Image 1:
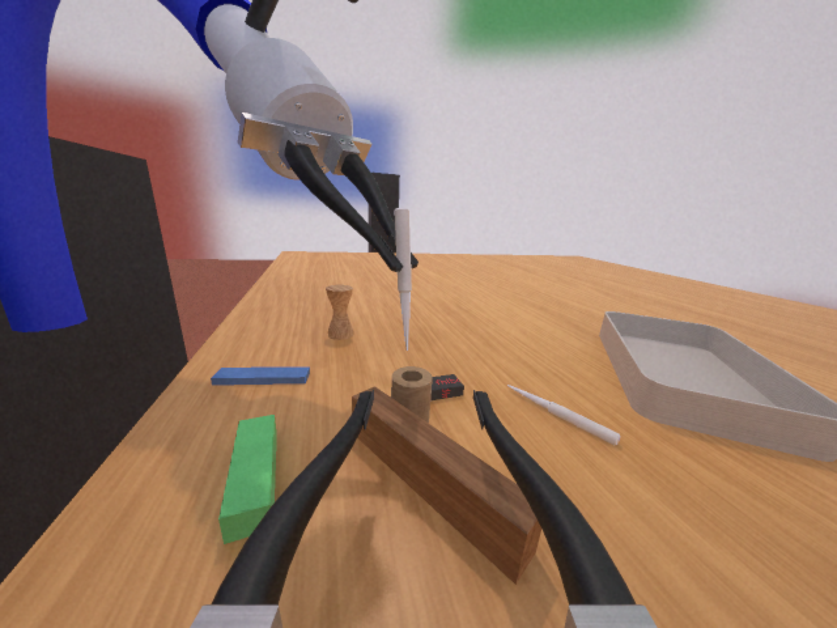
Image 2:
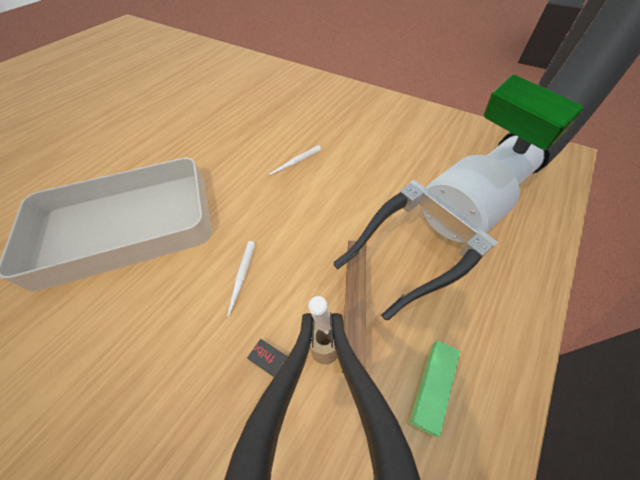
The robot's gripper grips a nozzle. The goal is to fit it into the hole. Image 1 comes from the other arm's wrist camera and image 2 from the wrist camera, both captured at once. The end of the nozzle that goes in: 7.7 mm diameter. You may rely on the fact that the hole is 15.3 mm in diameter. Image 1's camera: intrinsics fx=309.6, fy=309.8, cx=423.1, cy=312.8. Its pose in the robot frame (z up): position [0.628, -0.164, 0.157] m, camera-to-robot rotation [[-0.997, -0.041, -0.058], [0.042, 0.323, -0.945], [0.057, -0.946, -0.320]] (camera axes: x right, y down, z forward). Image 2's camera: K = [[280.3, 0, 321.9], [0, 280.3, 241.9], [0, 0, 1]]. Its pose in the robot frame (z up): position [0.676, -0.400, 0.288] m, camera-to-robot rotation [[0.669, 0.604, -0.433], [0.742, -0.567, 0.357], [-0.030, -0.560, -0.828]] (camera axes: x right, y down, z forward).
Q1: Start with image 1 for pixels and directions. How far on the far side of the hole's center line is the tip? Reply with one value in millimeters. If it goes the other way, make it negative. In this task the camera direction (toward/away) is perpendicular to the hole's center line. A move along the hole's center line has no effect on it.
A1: -0.2
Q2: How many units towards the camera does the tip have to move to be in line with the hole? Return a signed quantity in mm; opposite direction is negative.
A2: -0.2
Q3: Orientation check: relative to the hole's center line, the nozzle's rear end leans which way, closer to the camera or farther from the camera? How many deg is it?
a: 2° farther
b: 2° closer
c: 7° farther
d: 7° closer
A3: c
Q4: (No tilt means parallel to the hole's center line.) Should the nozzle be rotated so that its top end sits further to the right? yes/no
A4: yes
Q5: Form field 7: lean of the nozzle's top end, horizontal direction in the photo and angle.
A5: Left, 5°
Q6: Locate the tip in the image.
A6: [407, 350]
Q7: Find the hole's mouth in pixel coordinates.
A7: [412, 376]
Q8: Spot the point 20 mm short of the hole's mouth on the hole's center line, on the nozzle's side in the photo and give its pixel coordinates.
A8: [413, 350]
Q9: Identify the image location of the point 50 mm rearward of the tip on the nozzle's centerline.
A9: [404, 277]
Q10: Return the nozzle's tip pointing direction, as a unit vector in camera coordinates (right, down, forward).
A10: [0.03, 0.98, 0.21]
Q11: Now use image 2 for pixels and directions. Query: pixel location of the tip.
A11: [327, 333]
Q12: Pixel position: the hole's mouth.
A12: [324, 336]
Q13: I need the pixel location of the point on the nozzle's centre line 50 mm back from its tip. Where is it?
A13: [323, 321]
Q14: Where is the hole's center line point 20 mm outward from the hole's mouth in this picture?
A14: [323, 329]
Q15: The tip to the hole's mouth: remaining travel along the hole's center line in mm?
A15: 20.2 mm
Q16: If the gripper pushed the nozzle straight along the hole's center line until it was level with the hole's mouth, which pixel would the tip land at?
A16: [327, 340]
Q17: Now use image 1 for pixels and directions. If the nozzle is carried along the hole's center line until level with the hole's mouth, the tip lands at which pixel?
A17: [406, 375]
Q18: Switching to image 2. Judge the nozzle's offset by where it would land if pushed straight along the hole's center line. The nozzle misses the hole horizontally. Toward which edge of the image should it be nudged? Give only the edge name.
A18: left
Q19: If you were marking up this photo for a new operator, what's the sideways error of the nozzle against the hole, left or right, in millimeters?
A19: Right, 2.7 mm
